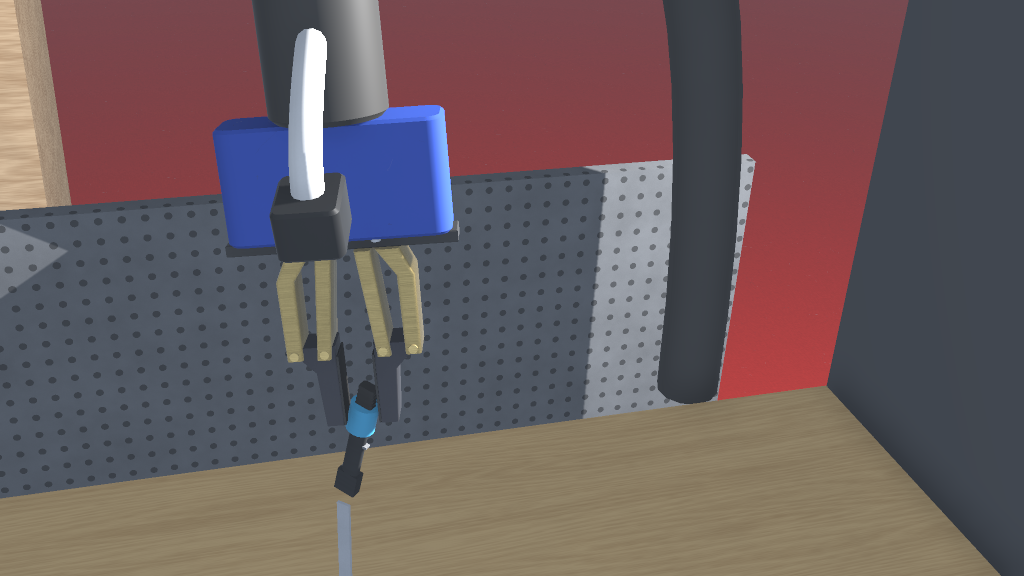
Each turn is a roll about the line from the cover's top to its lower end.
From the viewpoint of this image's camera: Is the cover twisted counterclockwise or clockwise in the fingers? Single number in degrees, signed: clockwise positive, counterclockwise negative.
30.7
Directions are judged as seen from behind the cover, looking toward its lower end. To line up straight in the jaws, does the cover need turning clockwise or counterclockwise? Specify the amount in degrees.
30.7° counterclockwise
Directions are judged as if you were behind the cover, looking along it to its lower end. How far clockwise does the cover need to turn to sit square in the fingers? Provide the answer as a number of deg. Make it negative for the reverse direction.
-30.7
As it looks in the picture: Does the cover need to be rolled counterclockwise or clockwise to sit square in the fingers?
counterclockwise
